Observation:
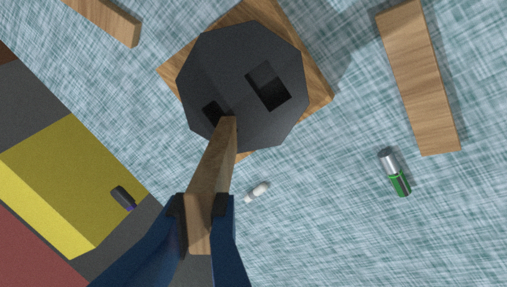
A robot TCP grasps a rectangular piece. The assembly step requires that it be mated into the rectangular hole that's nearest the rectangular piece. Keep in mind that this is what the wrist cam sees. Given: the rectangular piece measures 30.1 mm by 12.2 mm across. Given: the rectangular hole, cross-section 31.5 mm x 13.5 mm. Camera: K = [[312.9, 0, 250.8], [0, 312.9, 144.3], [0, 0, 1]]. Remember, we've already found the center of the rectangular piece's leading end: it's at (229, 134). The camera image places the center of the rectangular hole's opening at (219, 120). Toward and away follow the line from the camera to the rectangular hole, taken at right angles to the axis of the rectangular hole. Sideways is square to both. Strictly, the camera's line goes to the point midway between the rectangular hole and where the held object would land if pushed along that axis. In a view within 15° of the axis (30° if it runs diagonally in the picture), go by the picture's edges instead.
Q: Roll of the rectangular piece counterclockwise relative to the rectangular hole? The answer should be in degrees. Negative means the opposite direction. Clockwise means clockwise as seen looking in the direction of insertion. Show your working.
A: Across its tip, its midline runs from (222, 134) to (235, 133)
Matched to the rectangular hole, that would run from (223, 137) to (234, 130)
So it's rolled about 34° clockwise
Answer: -34
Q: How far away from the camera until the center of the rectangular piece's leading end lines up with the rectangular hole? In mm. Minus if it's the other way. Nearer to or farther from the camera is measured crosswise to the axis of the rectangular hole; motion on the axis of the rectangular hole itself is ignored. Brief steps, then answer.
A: Tip at (229, 134), rectangular hole at (219, 120)
Gap along the axis ≈ 2.1 mm
Pushed straight in, it lands at (229, 133)
Its miss has a component of 8.8 px farther from the camera
Scale that way ≈ 1.18 px/mm
Offset = 8.8 / 1.18 = 7.5 mm
Answer: -7.5
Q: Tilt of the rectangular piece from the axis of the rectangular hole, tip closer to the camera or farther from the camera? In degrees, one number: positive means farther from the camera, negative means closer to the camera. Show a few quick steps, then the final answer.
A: If it were straight, the rectangular piece would be seen about 18° from end-on
It's seen about 18° from end-on
Its tail end leans 18 - 18 = 0°
Answer: 0
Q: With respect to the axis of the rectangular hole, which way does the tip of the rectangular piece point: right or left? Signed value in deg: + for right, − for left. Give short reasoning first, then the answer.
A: Tip at (229, 134)
50 mm back along its center line: (222, 156)
If it were straight, that would be at (222, 157)
The difference has a component of 0.5 px left
At about 1.52 px/mm, that's 0.5 / 1.52 = 0.3 mm
Its tail end leans asin(0.3 / 50) = 0° that way
Answer: 0
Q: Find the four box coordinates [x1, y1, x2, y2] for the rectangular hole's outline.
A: [201, 99, 238, 140]
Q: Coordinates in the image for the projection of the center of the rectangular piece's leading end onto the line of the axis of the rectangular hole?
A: (219, 121)
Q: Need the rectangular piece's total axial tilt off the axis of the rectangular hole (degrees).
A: 0°
